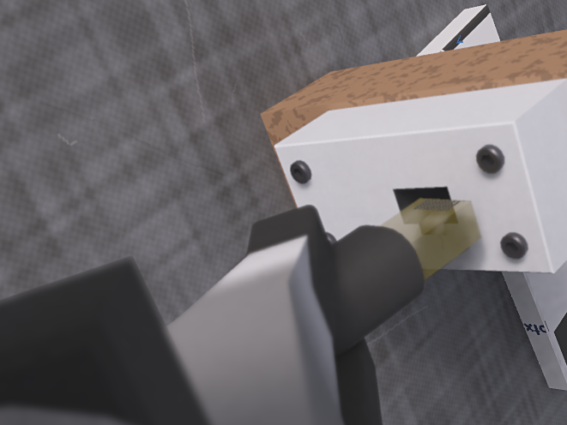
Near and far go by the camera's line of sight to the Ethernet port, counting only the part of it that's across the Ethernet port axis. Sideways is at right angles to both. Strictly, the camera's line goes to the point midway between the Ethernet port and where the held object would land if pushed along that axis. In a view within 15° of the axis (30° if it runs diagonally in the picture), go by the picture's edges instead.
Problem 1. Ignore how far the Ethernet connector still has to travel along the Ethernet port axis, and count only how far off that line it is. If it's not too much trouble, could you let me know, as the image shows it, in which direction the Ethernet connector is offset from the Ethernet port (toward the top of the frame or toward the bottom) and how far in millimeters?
Toward the bottom of the frame, 4.3 mm
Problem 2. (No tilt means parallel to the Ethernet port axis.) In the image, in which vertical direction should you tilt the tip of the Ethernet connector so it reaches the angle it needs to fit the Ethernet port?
Up
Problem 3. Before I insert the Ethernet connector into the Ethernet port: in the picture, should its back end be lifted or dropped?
Dropped
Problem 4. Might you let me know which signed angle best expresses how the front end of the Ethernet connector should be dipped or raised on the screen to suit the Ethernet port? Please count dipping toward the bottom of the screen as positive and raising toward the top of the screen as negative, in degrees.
-4°
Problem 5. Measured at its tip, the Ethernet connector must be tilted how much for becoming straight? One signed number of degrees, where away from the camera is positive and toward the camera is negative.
+7°
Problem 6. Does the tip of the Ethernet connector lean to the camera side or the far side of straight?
It leans to the camera side, by 7°.
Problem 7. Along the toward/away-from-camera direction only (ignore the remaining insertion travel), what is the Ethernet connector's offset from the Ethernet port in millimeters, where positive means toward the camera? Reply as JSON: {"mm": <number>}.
{"mm": 5.8}
